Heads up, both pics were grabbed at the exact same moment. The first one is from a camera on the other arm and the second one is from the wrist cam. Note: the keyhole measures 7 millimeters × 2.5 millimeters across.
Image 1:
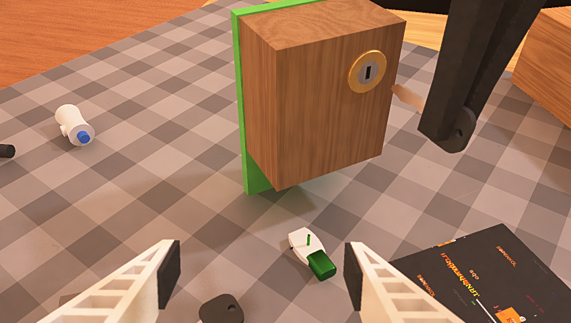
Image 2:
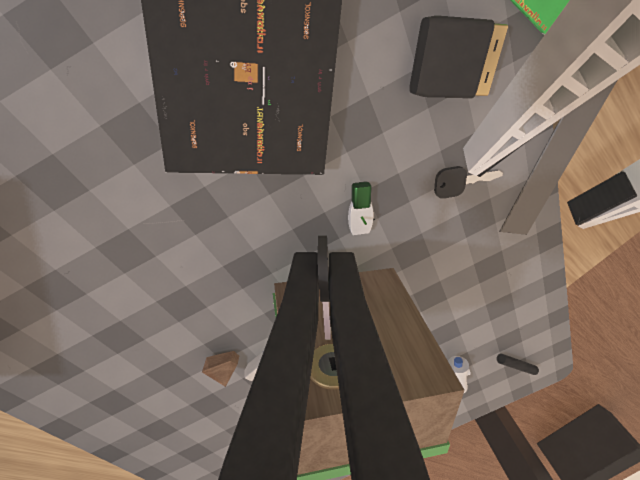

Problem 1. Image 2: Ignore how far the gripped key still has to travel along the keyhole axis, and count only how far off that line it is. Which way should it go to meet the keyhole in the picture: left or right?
Right

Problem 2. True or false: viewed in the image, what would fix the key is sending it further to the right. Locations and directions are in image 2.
True

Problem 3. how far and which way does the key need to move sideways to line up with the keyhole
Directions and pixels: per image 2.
2.2 mm right

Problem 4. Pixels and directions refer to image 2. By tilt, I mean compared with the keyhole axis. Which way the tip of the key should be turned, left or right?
It should be turned to the left.

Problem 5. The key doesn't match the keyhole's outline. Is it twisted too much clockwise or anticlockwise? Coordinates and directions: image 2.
clockwise

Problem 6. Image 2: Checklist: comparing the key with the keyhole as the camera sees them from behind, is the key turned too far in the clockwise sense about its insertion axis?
Yes

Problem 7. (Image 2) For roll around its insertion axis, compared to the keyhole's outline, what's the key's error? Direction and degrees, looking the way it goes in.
Clockwise 11.3°
